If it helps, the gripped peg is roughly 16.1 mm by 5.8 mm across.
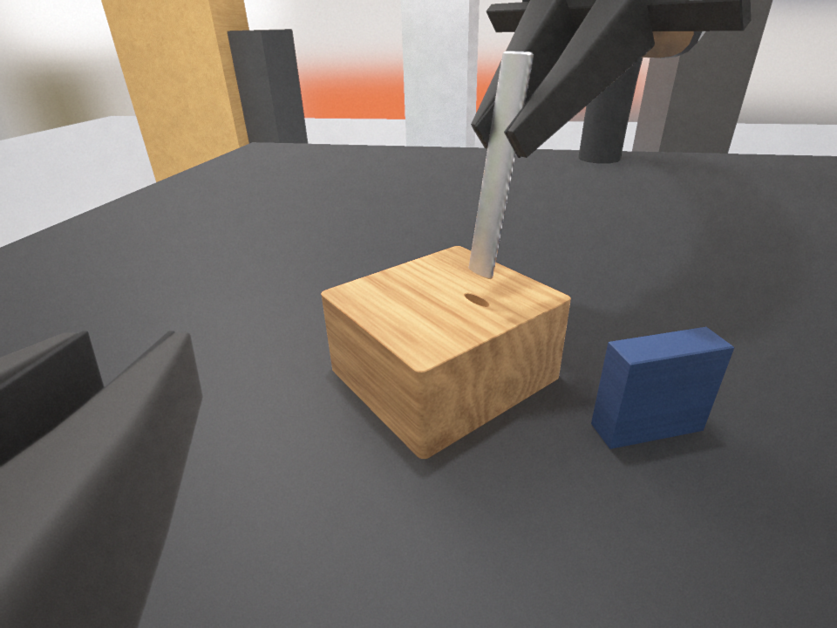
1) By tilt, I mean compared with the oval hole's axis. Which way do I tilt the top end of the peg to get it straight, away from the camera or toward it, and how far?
Toward the camera, 6 degrees

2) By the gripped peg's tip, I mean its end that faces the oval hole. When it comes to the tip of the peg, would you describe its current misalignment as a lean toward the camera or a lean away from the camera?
Toward

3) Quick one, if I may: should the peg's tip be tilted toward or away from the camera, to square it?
Away

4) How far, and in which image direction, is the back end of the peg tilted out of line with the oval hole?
7° to the right

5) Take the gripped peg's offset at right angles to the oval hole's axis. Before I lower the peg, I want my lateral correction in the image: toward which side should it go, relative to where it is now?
The left.

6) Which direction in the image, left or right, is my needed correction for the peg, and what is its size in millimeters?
Left, 1 mm
